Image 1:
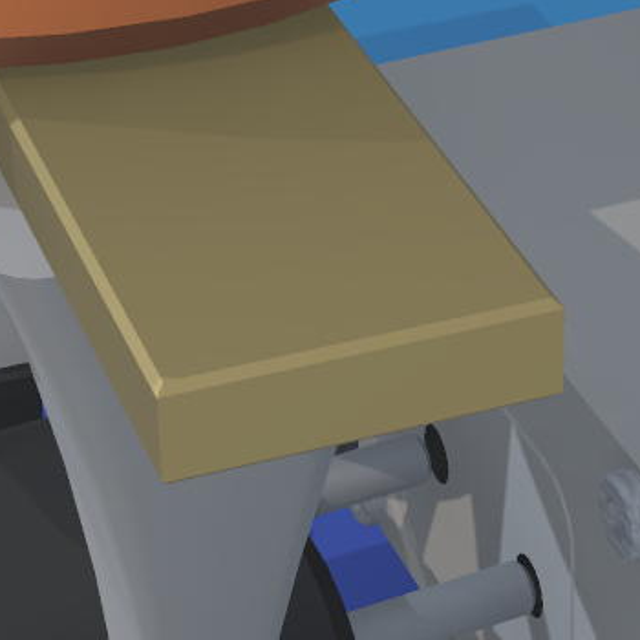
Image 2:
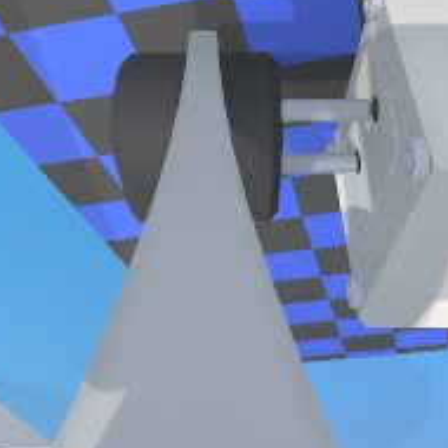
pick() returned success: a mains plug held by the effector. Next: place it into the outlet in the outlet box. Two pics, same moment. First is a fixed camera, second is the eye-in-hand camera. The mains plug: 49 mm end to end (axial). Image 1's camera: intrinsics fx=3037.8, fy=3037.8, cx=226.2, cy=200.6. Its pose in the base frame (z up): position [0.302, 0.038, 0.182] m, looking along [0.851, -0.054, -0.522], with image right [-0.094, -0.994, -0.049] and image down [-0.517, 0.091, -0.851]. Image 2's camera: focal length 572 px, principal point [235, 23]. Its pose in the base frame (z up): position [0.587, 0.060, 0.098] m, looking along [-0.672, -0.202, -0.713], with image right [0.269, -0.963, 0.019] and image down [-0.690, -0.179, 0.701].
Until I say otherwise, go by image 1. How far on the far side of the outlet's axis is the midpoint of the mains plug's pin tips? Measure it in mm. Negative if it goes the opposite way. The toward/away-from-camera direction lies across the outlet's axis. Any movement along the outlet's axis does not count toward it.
0
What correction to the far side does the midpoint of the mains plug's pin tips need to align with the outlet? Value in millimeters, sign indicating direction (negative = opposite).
0
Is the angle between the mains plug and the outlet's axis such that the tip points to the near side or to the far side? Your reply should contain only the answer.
far side
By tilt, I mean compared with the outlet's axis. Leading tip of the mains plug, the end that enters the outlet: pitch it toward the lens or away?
Toward the lens
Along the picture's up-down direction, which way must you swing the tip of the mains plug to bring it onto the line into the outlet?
Downward
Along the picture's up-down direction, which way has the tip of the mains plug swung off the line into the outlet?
Upward
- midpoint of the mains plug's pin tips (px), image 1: [473, 518]
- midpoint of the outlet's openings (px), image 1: [481, 517]
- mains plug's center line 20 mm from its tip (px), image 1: [246, 589]
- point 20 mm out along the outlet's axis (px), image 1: [250, 577]
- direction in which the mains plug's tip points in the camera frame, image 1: [0.92, -0.25, 0.29]
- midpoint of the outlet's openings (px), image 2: [365, 137]
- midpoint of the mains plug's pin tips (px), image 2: [362, 137]
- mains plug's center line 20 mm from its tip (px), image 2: [266, 138]
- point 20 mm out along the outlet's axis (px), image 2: [269, 136]
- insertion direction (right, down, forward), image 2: [1.00, 0.01, 0.04]
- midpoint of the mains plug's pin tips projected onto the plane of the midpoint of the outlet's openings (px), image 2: [366, 137]
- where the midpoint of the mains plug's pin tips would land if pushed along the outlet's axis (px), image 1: [481, 516]
